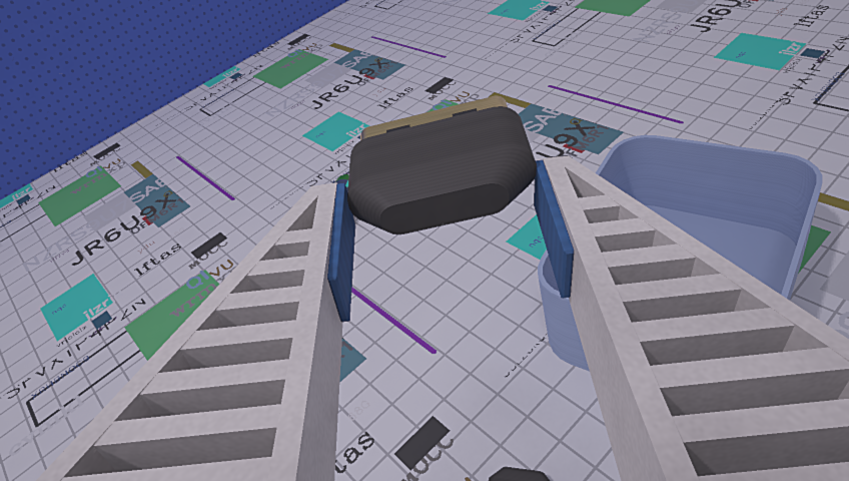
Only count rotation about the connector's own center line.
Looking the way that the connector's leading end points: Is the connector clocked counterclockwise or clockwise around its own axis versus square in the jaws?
counterclockwise
